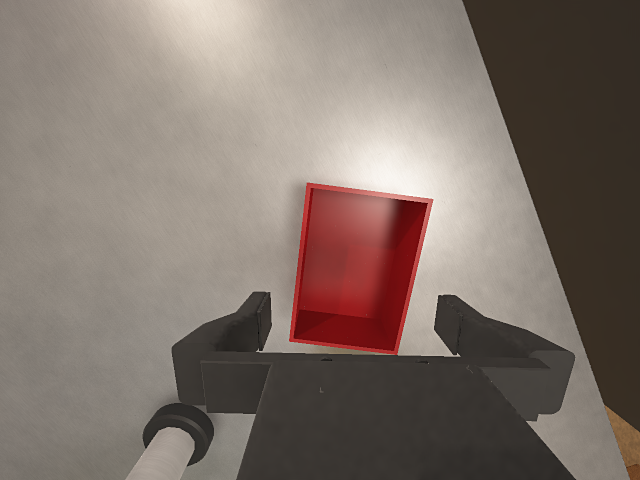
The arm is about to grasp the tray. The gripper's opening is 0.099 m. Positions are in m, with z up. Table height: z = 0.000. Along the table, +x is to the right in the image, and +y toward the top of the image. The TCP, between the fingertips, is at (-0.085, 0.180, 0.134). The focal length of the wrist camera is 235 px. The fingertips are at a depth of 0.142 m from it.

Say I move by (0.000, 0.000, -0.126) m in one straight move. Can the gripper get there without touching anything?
No
